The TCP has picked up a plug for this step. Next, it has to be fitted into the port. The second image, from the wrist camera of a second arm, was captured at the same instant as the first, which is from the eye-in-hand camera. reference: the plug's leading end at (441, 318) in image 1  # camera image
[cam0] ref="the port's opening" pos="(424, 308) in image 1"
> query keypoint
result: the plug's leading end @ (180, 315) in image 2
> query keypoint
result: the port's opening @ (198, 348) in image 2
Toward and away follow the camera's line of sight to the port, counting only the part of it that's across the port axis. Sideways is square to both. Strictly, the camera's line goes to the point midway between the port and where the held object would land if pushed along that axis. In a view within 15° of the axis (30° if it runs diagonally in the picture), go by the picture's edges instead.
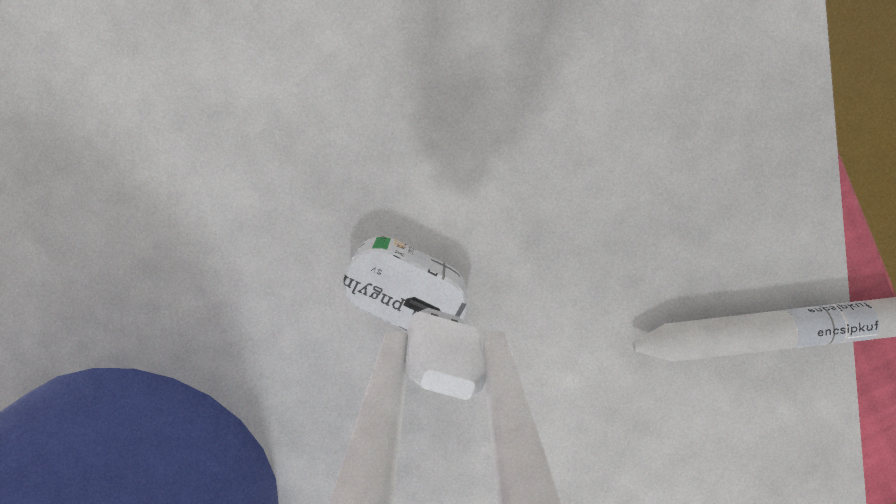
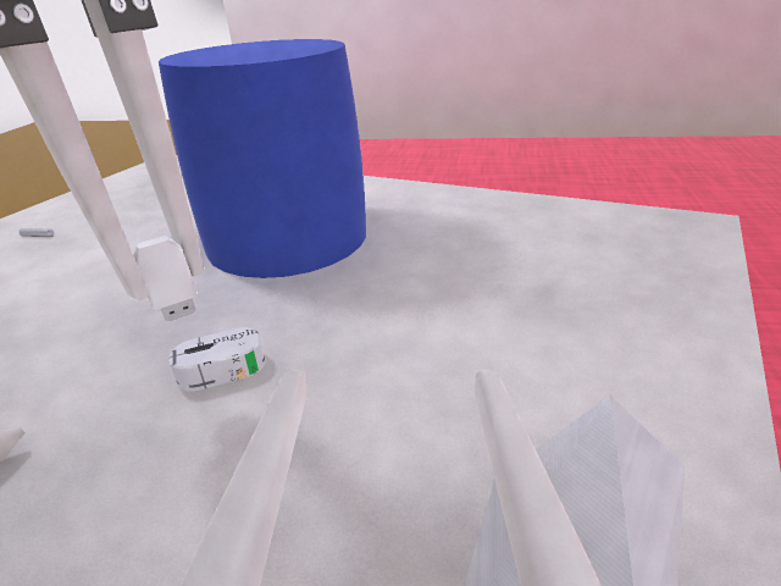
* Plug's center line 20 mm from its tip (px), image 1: (444, 349)
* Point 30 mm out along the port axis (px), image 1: (419, 349)
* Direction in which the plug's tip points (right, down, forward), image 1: [-0.05, -0.28, 0.96]
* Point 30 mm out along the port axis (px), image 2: (182, 298)
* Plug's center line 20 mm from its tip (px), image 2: (166, 278)
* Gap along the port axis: 28.0 mm
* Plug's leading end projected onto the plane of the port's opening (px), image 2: (196, 362)
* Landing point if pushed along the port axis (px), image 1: (442, 283)

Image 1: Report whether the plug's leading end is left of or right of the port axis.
Right

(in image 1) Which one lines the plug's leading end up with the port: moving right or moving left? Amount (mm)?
5.9 mm left

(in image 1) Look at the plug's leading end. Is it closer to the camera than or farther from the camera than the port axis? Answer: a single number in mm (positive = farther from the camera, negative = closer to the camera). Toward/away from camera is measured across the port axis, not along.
-9.8

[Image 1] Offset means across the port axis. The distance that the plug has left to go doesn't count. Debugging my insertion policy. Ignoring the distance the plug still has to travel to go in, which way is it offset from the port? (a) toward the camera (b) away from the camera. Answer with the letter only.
a

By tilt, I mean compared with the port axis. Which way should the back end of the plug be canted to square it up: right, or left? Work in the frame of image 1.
It should be canted left.

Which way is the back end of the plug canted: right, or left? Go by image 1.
It's canted right.

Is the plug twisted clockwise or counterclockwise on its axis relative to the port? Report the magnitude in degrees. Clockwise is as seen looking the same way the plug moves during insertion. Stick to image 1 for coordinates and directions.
8.6 degrees counterclockwise

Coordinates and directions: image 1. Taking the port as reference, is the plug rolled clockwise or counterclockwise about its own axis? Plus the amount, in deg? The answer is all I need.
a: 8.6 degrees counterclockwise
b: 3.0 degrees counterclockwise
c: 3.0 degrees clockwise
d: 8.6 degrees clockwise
a

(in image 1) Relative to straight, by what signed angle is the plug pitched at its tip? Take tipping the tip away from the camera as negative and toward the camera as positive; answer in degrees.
-2.0°

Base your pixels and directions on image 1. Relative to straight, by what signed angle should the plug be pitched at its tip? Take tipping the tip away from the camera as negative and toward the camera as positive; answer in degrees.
+2.0°

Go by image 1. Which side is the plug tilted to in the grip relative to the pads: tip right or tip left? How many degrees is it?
2.6 degrees left

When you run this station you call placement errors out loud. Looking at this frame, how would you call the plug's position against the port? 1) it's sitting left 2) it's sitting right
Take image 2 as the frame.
1
